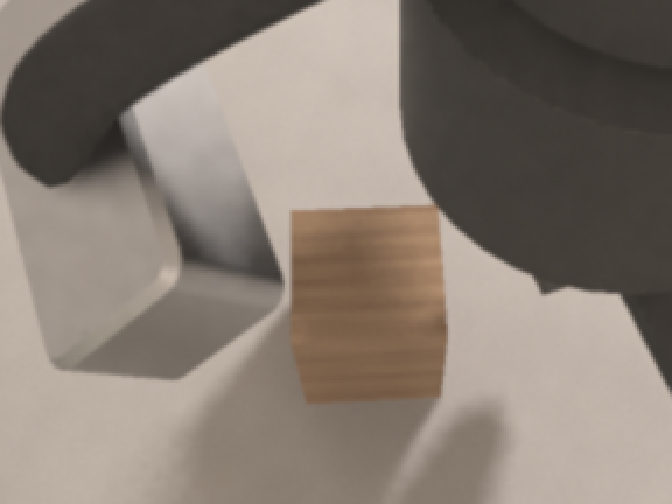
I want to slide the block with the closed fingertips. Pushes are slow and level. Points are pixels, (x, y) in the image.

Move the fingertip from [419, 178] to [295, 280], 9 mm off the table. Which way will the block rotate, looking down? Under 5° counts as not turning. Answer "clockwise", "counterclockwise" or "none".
counterclockwise
